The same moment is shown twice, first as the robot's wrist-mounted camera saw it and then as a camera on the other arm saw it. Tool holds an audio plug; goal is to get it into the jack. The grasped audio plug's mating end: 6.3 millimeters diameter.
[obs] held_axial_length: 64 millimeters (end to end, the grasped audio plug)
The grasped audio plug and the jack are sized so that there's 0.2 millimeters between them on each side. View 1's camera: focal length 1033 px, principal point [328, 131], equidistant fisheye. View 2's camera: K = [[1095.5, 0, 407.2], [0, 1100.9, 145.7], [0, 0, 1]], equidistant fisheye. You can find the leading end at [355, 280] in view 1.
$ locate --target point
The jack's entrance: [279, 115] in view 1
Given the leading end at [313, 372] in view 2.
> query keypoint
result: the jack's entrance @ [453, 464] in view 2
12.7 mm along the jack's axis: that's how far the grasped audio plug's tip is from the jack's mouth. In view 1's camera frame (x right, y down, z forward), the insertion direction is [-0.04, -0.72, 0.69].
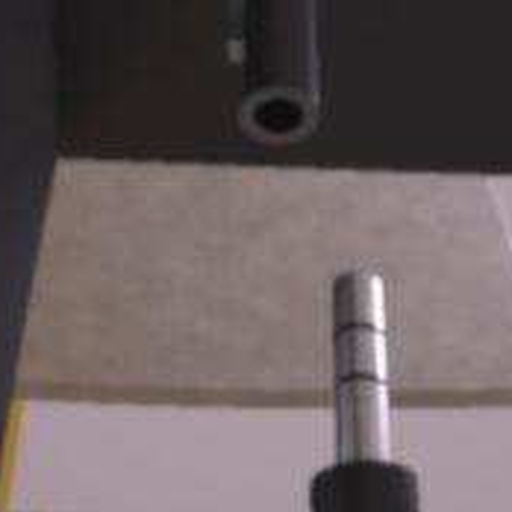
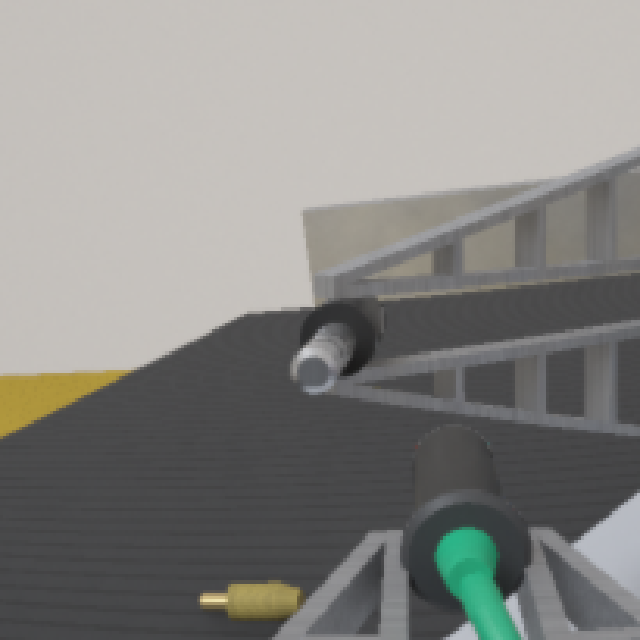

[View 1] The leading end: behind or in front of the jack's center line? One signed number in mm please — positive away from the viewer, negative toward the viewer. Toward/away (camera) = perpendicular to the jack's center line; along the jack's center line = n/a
18.7
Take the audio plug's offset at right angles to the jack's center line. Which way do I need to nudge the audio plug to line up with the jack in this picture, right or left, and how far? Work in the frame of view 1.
Left, 9.1 mm
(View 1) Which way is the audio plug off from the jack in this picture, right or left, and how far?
Right, 9.1 mm
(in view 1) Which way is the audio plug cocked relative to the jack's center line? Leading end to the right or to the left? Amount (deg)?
right, 1.1 degrees
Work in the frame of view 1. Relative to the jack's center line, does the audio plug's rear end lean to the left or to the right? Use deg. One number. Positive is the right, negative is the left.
-1.1
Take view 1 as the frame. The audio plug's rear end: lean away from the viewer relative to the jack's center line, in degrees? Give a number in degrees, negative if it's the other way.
-2.4
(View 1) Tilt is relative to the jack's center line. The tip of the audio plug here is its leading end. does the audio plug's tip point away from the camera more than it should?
yes
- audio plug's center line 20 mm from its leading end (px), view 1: [360, 410]
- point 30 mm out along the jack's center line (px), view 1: [280, 314]
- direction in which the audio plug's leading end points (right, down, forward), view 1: [-0.02, -0.70, 0.72]
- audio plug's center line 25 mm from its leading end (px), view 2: [333, 345]
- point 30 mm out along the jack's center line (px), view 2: [445, 410]
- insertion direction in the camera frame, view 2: [0.00, -0.01, -1.00]
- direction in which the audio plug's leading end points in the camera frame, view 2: [-0.04, -0.03, -1.00]
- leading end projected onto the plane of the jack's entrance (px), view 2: [304, 391]
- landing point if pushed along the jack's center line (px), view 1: [350, 206]
